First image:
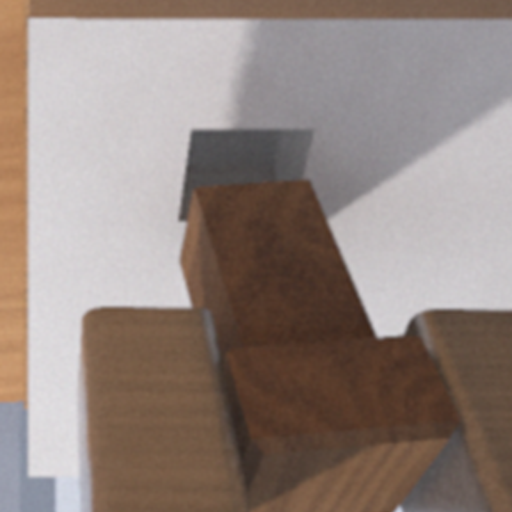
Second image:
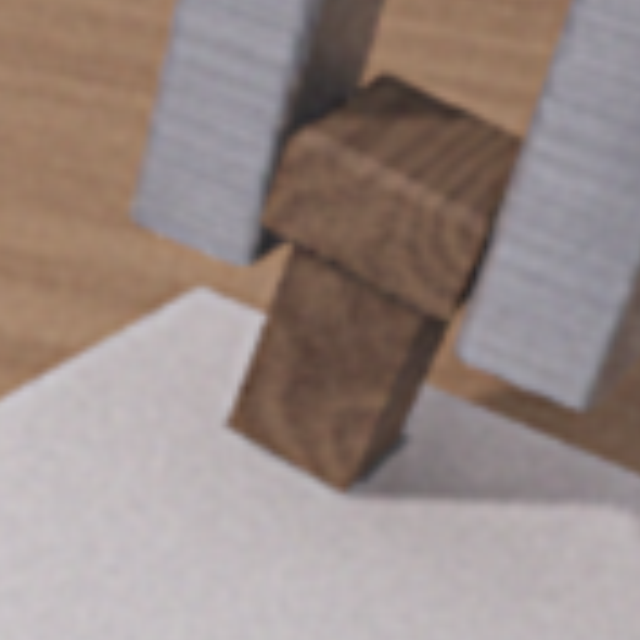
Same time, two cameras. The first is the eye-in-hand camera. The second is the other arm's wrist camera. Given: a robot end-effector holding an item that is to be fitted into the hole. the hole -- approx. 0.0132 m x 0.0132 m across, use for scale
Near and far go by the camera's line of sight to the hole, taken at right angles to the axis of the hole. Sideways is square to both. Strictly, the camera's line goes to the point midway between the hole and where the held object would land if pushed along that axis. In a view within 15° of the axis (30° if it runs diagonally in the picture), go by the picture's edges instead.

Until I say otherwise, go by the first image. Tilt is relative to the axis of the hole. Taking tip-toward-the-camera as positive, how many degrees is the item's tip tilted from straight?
10 degrees
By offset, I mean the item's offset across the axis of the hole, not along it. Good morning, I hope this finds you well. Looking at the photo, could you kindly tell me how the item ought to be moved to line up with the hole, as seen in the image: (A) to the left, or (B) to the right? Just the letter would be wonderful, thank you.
B
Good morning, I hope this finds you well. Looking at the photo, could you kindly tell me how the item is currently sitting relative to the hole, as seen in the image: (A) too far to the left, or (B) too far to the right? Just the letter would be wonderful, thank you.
A
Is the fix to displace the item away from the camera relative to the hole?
No
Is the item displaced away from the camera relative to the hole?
Yes
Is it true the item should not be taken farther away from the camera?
Yes
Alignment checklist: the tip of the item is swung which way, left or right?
left
